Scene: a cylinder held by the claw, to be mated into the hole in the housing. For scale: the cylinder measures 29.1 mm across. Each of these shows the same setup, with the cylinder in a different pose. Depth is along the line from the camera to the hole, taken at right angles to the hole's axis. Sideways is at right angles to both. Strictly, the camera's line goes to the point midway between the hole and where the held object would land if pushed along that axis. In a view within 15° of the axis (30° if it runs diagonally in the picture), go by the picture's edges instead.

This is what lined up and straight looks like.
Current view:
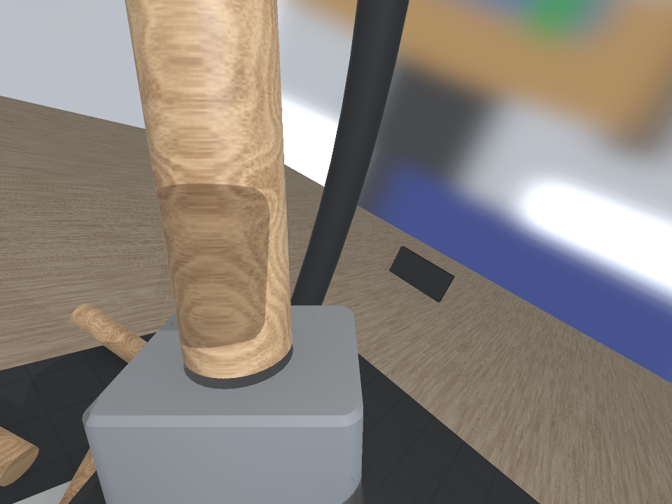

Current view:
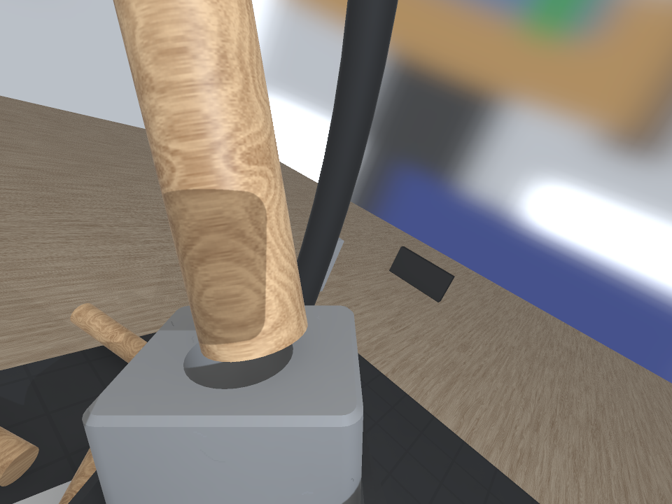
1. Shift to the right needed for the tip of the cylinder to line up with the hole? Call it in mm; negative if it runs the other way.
-5

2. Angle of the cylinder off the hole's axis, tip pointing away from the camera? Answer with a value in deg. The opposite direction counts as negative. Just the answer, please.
-7.5

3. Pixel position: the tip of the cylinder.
(255,333)

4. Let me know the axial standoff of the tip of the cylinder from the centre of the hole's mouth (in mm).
6

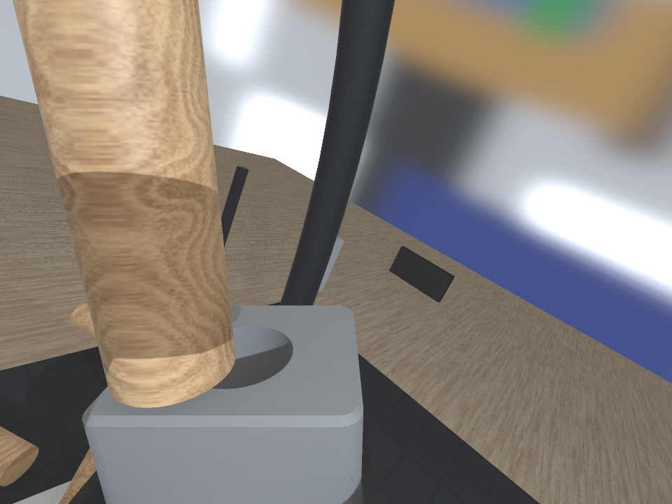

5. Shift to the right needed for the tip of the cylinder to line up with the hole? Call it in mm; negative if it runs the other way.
+16

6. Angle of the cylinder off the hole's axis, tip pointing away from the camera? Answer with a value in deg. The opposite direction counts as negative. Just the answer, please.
0.0

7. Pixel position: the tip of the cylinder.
(175,365)

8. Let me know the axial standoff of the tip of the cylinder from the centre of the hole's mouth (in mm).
2

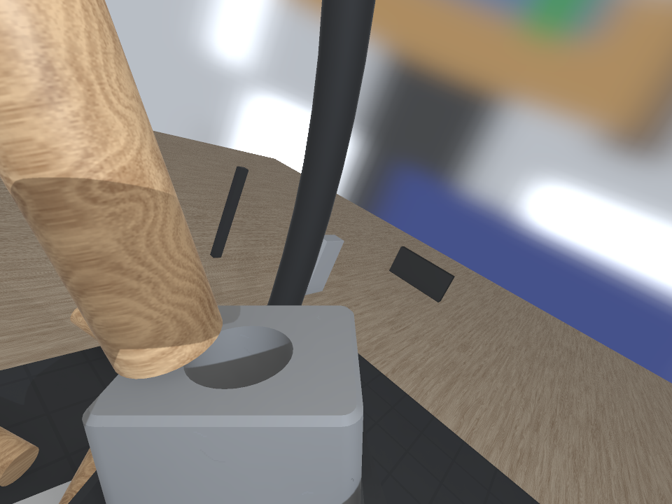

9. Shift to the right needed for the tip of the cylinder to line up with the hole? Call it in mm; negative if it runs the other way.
+17

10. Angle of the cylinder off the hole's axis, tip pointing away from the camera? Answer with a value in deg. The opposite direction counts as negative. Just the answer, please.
+4.8

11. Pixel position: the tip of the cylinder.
(169,337)

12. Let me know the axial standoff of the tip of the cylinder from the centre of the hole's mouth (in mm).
4

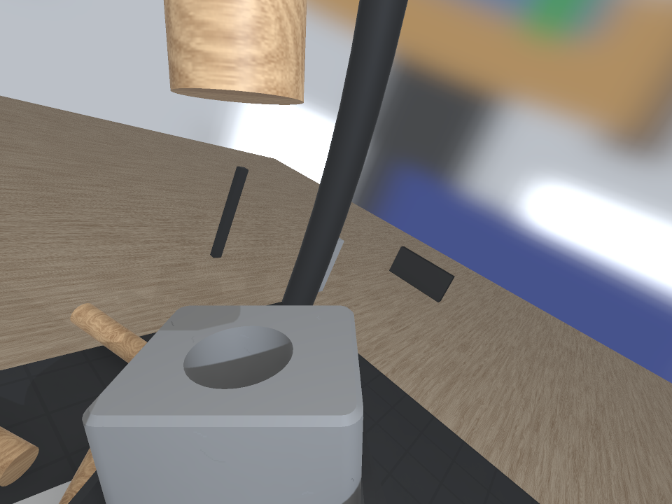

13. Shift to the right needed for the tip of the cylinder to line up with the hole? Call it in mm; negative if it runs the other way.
-6

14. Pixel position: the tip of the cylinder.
(240,97)

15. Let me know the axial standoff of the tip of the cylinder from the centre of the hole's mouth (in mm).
66

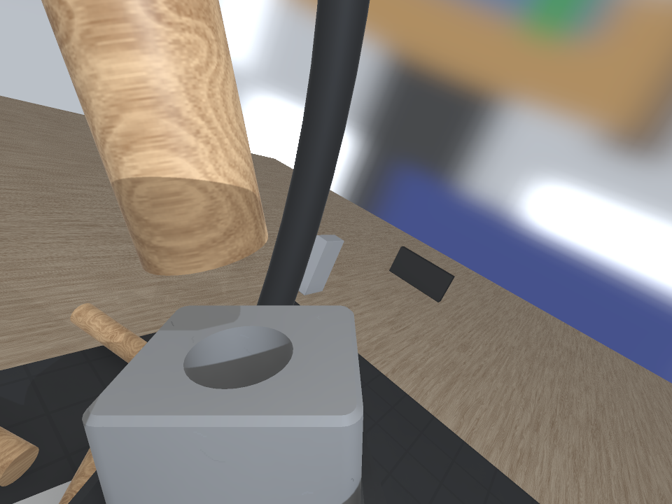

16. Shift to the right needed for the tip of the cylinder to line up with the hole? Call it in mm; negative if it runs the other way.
+5

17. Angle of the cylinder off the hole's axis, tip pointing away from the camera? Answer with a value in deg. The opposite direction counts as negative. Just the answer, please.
+2.4

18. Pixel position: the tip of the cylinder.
(207,247)

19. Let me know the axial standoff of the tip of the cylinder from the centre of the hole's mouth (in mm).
32

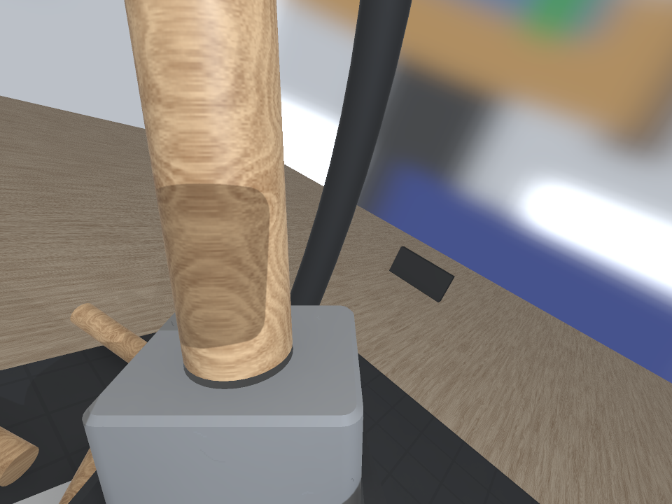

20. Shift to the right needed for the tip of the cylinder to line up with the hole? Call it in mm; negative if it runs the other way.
0

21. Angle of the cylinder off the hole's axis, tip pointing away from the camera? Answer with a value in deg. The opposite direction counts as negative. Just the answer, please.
-0.1

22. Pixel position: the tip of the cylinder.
(239,346)

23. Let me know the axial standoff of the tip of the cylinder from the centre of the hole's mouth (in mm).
2

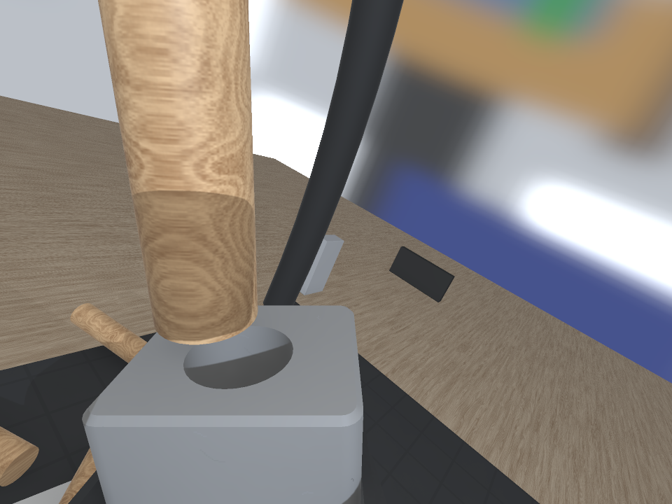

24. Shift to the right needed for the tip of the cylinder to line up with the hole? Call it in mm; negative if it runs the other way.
+7

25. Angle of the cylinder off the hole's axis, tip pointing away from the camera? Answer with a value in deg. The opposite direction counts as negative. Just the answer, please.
+6.0

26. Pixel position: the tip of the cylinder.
(208,313)

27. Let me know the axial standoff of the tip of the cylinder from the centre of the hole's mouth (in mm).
7
